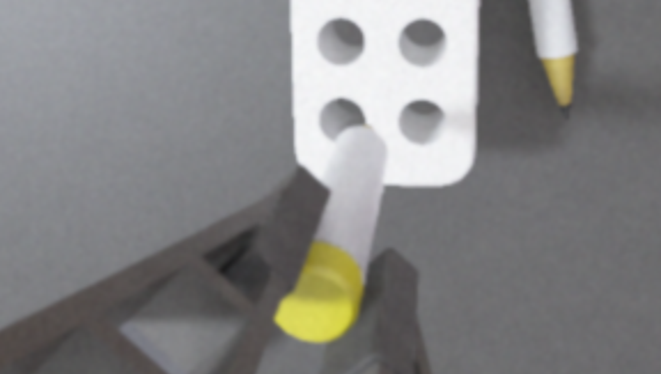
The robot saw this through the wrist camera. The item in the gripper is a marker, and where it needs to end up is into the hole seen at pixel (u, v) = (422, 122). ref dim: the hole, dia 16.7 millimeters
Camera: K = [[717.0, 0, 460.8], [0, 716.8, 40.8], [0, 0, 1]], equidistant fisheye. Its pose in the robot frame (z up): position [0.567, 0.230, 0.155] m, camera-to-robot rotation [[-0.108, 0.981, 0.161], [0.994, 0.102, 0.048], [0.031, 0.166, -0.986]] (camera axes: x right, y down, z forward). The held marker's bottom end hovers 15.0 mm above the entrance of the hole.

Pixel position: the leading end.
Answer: [370, 125]
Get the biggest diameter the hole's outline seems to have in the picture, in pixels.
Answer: 50 px
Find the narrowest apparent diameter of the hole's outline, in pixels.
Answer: 48 px
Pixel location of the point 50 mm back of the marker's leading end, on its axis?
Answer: [351, 182]
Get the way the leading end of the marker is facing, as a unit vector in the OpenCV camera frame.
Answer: [-0.03, -0.17, 0.99]
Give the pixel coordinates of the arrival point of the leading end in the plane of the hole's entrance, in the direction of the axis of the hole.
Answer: [374, 113]
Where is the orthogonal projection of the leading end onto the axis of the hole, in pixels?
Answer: [421, 135]
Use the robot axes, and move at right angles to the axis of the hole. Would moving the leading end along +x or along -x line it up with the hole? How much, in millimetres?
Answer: +x, 1.6 mm
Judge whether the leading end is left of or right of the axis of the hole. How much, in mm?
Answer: Left, 16.0 mm
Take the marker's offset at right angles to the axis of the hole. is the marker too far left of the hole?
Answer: yes
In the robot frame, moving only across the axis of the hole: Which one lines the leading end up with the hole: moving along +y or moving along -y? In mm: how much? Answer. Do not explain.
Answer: +y, 16.0 mm
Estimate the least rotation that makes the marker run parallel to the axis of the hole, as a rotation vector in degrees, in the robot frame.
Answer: [0, 0, 0]
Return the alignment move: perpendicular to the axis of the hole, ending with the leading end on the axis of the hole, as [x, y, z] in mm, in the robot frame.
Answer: [1.6, 16.0, 0.0]
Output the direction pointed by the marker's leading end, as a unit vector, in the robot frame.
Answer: [0.00, 0.00, -1.00]
